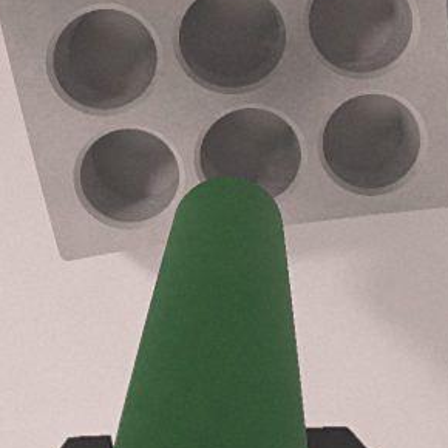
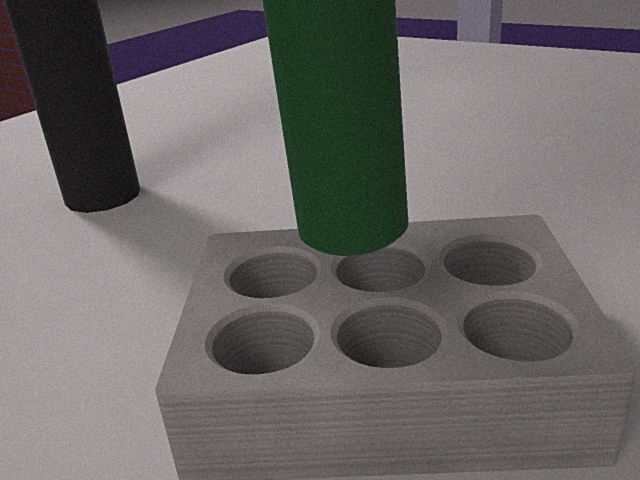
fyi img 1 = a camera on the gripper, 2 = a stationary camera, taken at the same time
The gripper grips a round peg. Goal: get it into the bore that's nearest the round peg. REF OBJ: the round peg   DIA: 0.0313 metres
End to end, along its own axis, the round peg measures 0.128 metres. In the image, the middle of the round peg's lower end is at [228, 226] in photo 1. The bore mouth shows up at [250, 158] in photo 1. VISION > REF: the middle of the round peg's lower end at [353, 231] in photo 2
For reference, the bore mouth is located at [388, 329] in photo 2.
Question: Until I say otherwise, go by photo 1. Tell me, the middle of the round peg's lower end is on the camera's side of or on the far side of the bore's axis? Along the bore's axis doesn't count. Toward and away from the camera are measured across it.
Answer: Far side

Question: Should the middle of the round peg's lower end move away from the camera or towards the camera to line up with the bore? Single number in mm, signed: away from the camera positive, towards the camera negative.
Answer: -8.3

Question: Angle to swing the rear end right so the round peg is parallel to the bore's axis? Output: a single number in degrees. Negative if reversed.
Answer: +2.6

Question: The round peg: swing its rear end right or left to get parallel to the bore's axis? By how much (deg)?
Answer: 2.6° right
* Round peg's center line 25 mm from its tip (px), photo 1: [225, 260]
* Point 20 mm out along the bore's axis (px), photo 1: [253, 174]
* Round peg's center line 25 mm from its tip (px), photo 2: [344, 148]
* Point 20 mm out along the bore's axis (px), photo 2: [387, 278]
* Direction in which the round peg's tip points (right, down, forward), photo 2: [0.12, 0.87, 0.48]
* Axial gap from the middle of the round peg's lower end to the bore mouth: 41.2 mm
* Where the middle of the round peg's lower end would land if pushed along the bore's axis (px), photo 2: [360, 346]
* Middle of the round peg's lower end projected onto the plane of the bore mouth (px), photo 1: [225, 184]

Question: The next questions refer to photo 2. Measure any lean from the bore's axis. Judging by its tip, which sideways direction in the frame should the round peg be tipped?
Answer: Left
